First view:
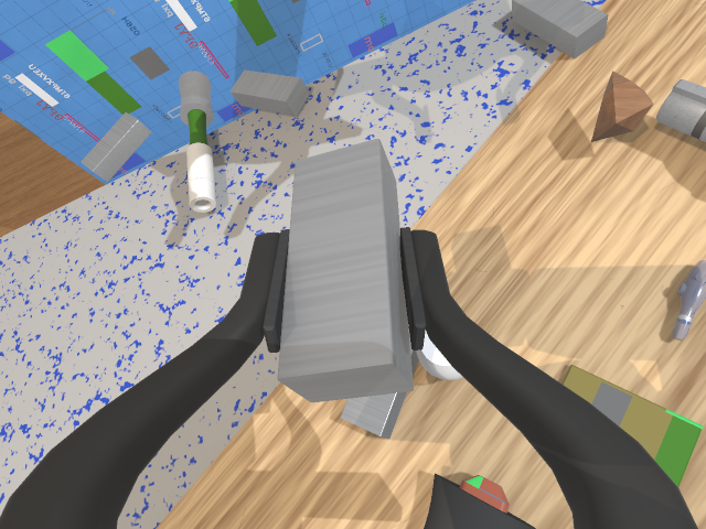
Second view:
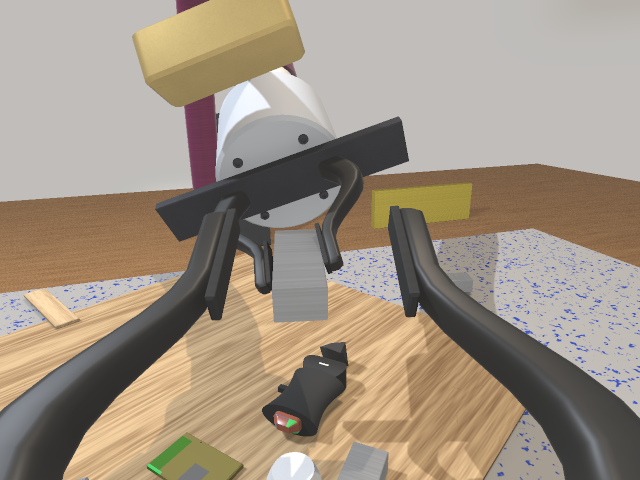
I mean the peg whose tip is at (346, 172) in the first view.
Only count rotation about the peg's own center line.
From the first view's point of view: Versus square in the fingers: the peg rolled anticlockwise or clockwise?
Anticlockwise
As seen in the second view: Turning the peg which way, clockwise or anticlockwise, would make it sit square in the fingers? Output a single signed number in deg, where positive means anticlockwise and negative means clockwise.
+18
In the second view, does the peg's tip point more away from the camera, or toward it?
Toward
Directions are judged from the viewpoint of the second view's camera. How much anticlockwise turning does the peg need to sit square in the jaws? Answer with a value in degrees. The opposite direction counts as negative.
+18
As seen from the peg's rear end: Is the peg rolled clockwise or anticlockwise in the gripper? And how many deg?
Anticlockwise, 18°
